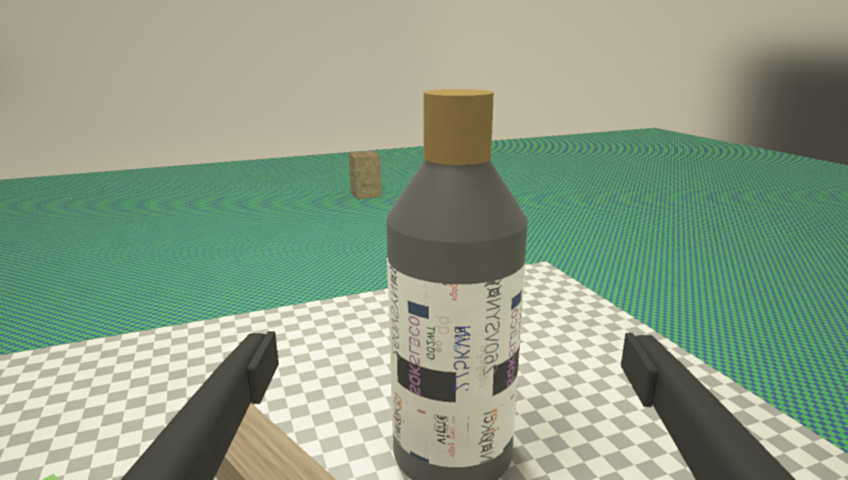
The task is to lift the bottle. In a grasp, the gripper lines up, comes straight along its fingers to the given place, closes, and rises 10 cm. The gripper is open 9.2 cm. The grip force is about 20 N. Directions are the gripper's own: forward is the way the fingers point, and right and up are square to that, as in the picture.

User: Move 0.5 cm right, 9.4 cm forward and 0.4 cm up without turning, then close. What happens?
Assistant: It's held firmly, and lifts cleanly.
